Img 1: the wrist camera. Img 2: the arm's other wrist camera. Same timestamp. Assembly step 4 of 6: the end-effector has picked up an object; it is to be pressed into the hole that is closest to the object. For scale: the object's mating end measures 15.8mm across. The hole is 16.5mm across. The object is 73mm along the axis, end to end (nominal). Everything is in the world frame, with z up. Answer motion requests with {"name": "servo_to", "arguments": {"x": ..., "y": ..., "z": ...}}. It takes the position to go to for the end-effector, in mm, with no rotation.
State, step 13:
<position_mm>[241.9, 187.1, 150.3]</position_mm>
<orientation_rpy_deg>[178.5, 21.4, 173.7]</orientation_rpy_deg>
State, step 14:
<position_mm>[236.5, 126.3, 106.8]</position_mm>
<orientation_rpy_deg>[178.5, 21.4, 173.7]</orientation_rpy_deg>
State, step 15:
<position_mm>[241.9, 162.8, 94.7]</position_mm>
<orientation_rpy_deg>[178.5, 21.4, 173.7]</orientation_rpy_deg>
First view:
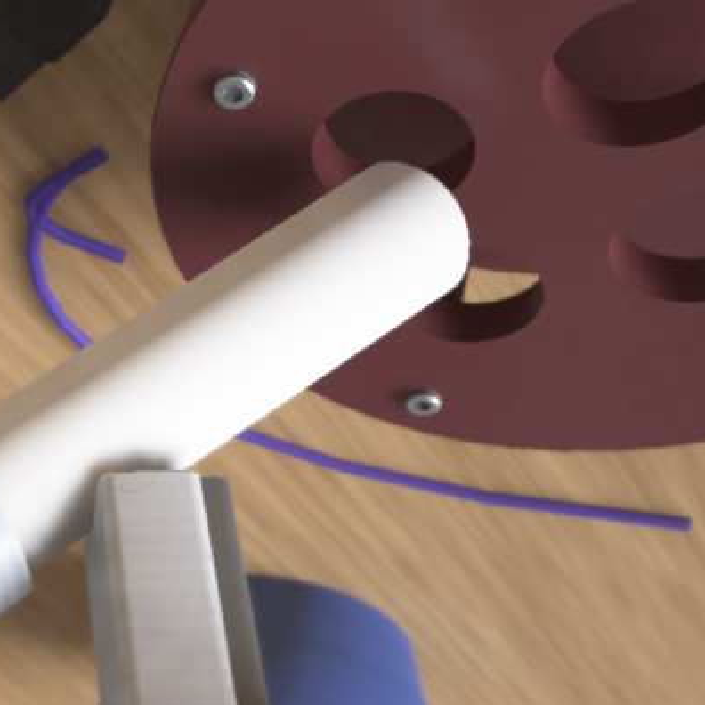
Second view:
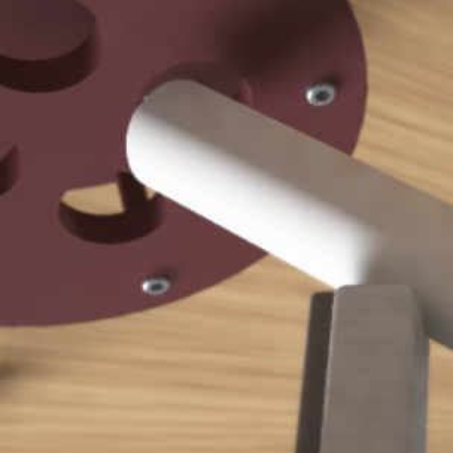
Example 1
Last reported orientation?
[178.5, 21.4, 173.7]
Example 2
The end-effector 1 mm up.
{"name": "servo_to", "arguments": {"x": 241.9, "y": 162.8, "z": 95.7}}
